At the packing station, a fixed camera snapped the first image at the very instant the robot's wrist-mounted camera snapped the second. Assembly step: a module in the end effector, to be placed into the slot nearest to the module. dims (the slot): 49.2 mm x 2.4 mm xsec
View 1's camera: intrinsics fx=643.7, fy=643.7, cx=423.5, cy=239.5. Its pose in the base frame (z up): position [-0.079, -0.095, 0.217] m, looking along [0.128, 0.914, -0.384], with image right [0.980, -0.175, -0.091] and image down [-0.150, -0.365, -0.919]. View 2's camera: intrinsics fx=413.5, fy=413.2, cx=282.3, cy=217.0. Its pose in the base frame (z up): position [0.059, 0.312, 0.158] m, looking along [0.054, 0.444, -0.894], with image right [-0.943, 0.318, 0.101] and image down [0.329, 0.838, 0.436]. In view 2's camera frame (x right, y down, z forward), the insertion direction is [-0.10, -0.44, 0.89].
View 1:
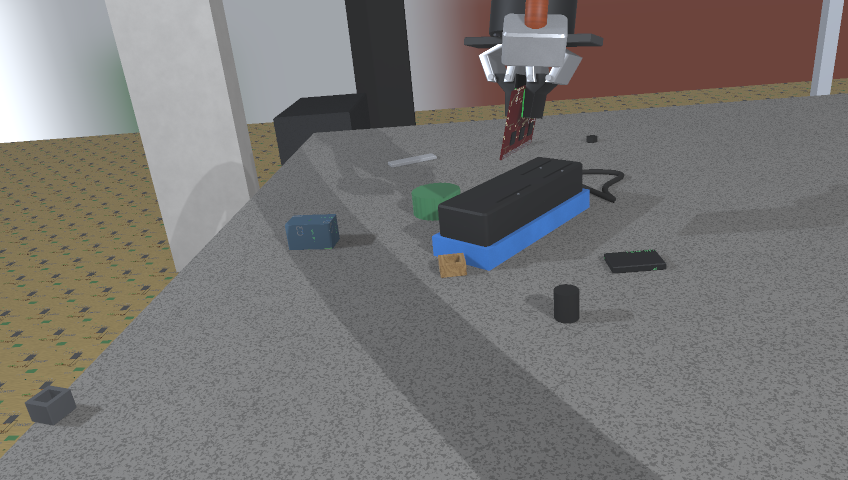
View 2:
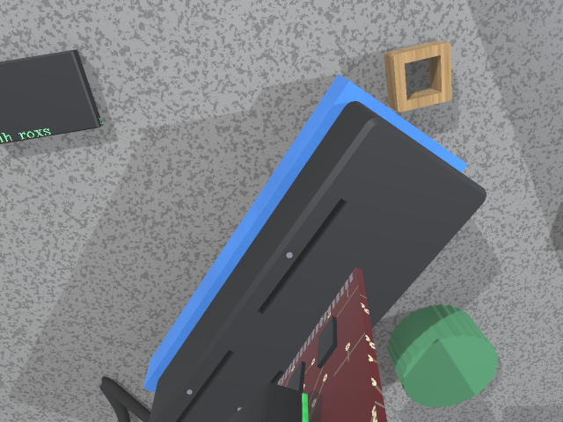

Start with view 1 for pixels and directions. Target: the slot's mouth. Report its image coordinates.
x=514, y=193
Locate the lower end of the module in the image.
x=515, y=151
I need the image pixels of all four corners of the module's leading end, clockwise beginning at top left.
x=499, y=159, x=529, y=142, x=530, y=143, x=501, y=160
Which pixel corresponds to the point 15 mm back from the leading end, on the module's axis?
x=519, y=133
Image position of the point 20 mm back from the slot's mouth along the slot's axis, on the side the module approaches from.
x=513, y=169
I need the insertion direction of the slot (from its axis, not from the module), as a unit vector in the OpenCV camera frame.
[0.09, 0.92, 0.38]
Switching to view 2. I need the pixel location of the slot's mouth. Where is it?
x=299, y=260
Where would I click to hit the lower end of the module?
x=308, y=342
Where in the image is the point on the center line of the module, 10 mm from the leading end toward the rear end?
x=306, y=367
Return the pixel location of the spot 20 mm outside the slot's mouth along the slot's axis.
x=309, y=297
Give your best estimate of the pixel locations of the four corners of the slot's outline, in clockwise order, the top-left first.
x=341, y=198, x=347, y=202, x=263, y=314, x=257, y=311
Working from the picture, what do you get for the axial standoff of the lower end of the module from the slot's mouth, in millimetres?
34.1 mm
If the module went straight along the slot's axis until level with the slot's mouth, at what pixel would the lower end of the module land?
x=292, y=268
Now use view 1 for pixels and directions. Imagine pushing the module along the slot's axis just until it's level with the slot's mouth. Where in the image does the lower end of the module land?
x=517, y=191
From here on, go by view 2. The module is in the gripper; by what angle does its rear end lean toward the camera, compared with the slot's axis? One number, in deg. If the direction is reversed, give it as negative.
11
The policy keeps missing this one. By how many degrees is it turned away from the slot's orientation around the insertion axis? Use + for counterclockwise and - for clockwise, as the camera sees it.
5°
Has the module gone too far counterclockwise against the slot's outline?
Yes
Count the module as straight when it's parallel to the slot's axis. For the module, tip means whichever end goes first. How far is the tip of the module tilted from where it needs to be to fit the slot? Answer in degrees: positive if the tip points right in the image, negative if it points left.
+10°
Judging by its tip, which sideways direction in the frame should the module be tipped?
Left
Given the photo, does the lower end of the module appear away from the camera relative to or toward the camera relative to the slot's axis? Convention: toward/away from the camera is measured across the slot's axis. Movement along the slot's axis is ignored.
Away
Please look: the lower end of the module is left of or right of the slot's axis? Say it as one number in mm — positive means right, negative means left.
-3.0
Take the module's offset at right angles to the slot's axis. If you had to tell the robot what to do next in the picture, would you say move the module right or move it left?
I'd say move it right.
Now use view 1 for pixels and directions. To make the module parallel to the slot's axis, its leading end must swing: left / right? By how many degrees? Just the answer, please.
Right, 12°
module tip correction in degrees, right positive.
12
